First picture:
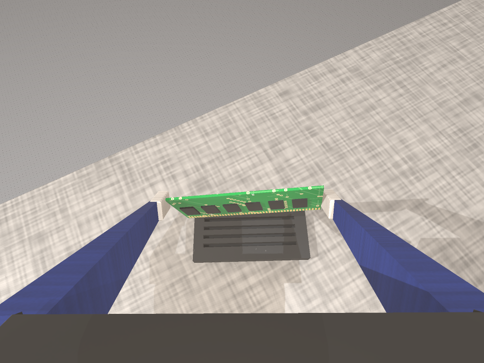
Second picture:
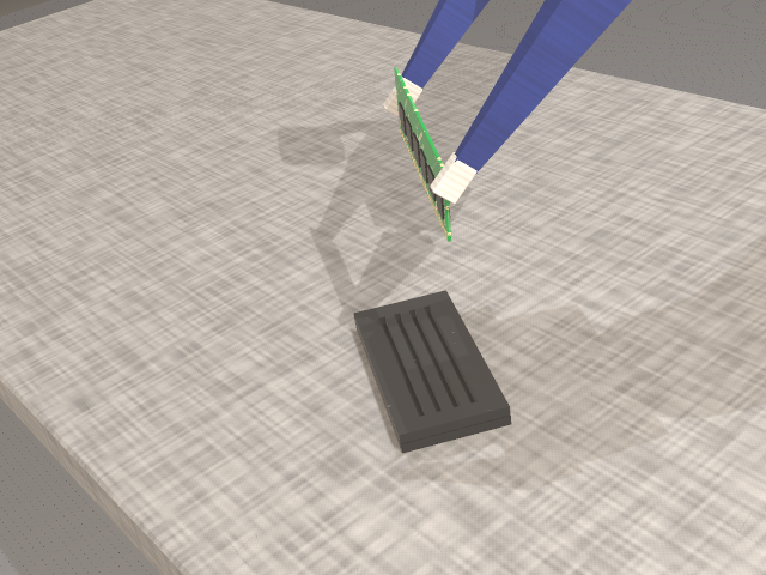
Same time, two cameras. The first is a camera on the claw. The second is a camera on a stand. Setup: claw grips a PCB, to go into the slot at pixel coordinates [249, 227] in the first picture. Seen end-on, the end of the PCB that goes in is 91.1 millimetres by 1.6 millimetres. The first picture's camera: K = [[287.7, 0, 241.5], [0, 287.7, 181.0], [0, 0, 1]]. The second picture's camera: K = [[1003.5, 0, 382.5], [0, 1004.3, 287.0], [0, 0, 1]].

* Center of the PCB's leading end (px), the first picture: (251, 212)
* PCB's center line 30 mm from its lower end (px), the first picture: (243, 198)
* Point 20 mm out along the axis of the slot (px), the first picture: (249, 221)
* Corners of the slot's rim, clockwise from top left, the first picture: (204, 226), (294, 224), (294, 227), (203, 230)
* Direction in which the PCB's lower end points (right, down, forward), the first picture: [0.20, 0.39, 0.90]
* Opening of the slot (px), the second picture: (416, 358)
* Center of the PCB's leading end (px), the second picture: (424, 183)
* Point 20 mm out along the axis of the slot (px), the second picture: (411, 327)
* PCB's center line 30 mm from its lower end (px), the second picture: (419, 130)
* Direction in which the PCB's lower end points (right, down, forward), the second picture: [0.10, 0.74, 0.67]
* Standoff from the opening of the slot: 98.1 mm
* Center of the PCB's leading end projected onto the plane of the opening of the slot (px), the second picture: (448, 350)
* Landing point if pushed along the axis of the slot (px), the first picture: (250, 243)
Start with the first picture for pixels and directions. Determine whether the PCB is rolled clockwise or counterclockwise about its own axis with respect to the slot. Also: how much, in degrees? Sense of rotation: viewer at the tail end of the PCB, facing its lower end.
Clockwise, 1.1 degrees
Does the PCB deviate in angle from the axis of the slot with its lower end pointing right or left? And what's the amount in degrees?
Right, 10.7 degrees
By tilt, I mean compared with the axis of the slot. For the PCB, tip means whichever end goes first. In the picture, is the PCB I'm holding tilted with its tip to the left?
No
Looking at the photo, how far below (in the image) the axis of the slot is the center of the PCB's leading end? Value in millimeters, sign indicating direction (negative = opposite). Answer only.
17.1
